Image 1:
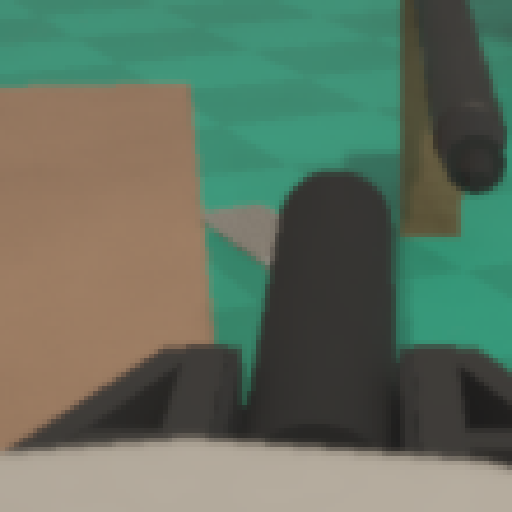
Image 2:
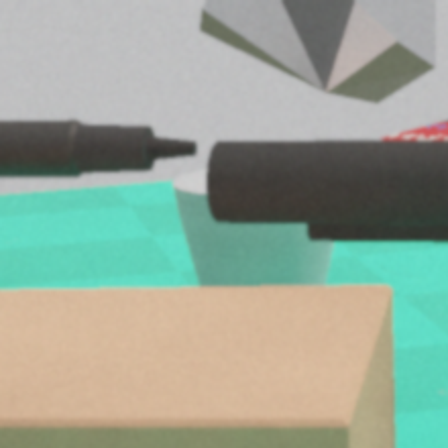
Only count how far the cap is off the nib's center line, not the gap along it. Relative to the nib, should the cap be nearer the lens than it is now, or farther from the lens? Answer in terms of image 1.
Nearer
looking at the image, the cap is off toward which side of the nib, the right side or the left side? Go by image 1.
the left side
